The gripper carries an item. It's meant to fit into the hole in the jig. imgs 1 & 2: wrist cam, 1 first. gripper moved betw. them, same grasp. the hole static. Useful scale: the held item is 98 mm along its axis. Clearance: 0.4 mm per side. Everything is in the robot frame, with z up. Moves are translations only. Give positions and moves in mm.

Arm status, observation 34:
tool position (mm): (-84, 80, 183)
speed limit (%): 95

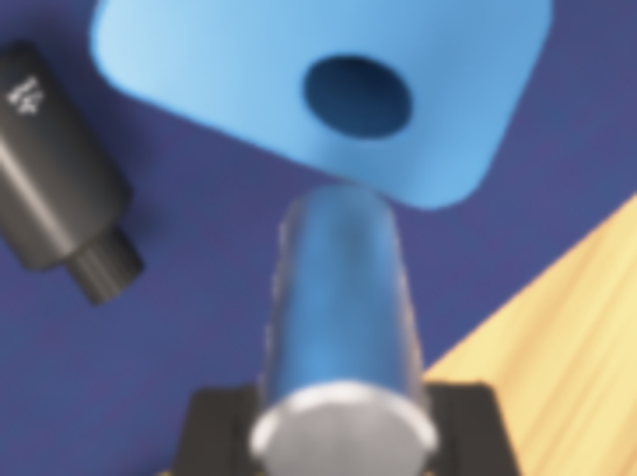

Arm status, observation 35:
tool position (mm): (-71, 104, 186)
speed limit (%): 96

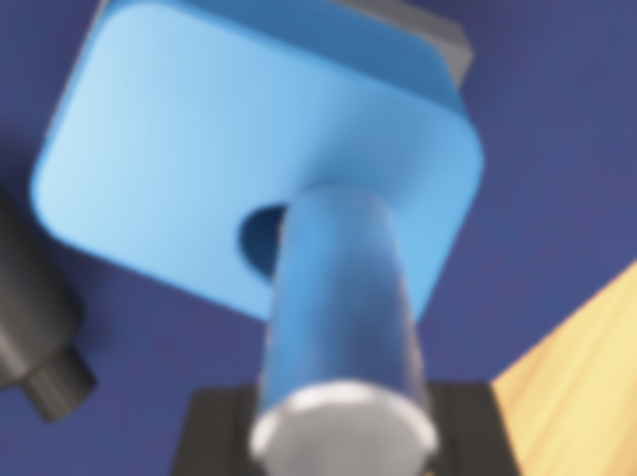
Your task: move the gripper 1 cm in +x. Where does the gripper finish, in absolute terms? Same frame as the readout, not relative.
(-61, 104, 186)
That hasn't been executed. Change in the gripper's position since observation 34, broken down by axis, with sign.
(13, 24, 3)
